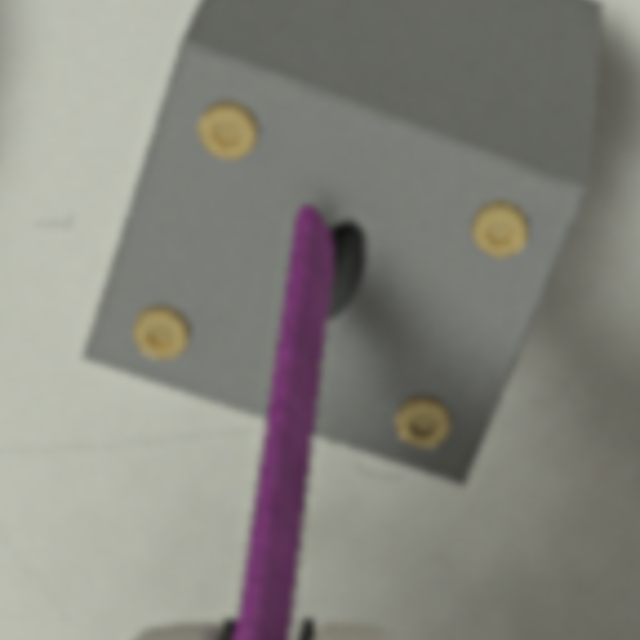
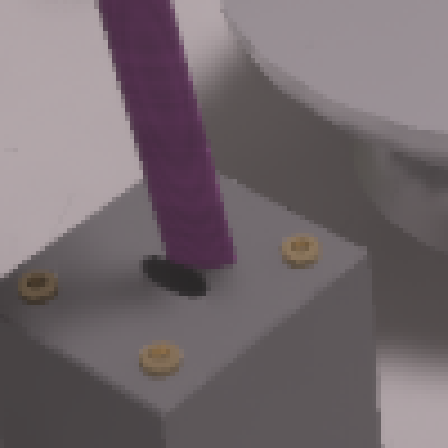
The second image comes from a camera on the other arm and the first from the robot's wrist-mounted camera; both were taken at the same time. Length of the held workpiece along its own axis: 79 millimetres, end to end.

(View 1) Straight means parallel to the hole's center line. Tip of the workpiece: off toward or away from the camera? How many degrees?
Toward, 4°
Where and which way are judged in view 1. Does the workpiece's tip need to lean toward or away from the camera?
It needs to lean away from the camera.
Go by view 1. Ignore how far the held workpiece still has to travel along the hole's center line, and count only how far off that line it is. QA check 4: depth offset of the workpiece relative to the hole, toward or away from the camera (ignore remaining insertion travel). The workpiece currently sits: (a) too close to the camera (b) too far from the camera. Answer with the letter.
a
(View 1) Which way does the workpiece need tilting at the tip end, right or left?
Right
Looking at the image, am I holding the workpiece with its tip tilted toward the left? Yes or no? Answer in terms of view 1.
Yes
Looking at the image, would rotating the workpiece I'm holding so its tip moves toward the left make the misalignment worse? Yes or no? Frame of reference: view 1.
Yes
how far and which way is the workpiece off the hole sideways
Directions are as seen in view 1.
2.2 mm left
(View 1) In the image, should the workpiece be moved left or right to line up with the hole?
Right
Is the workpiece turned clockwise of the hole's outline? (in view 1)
No.
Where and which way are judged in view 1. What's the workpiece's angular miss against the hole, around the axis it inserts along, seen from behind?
23 degrees counterclockwise
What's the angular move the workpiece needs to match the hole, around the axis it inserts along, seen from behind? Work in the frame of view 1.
23 degrees clockwise
